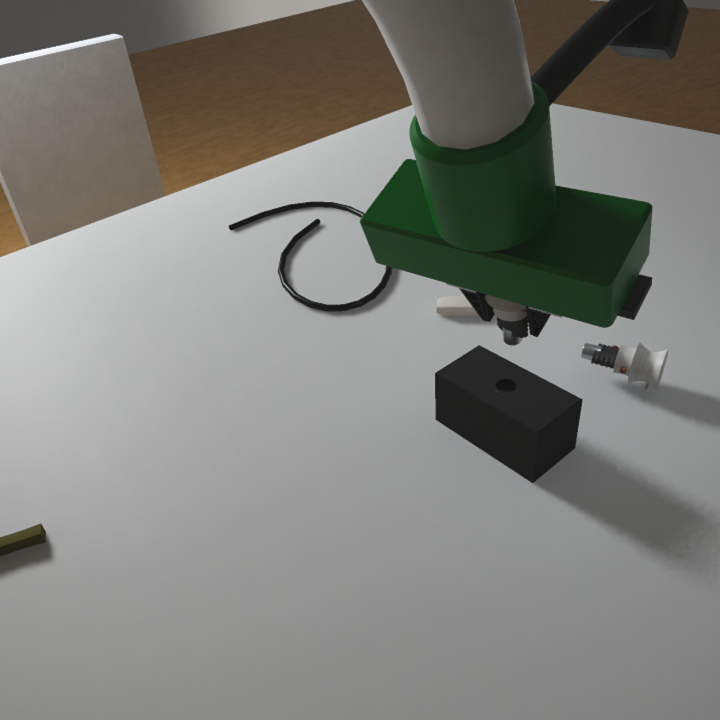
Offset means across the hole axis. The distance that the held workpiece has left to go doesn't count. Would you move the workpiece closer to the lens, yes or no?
Yes
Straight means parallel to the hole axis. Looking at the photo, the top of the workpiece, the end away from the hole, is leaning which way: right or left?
left
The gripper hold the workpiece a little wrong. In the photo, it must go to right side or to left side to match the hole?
Left side
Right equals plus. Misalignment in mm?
1.6 mm
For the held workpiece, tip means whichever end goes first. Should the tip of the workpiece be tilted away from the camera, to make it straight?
No
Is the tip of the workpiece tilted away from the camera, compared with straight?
Yes
